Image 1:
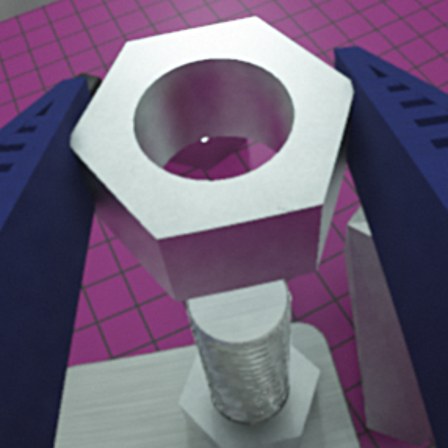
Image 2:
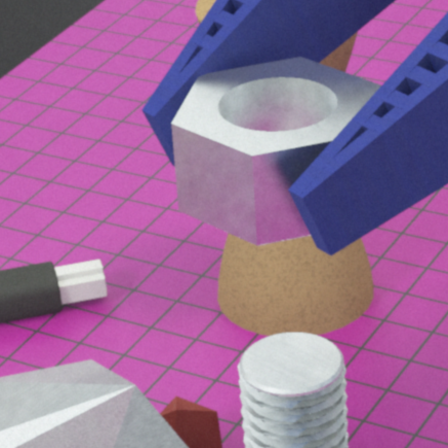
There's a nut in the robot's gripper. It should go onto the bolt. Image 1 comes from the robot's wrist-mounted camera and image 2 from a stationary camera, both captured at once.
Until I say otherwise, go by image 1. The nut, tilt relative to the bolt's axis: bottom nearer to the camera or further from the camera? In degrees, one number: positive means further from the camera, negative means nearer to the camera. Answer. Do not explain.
1.1

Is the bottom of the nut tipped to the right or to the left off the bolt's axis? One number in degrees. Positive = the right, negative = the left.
-0.3

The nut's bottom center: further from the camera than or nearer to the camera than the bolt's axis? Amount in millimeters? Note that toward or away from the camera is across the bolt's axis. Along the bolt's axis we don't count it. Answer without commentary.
0 mm

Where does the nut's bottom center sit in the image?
(223, 190)

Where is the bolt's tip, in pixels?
(237, 298)

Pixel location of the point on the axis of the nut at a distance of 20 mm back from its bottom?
(213, 116)

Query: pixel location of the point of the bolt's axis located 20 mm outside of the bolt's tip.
(231, 255)

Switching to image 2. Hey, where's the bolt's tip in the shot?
(291, 360)

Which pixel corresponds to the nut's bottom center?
(281, 192)

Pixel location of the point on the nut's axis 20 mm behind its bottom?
(277, 105)

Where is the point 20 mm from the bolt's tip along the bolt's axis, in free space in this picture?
(286, 284)

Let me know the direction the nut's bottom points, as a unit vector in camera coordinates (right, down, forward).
[0.07, 0.85, 0.53]

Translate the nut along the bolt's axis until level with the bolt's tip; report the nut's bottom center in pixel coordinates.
(291, 360)

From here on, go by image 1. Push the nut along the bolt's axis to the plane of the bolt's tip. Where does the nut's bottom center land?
(237, 298)
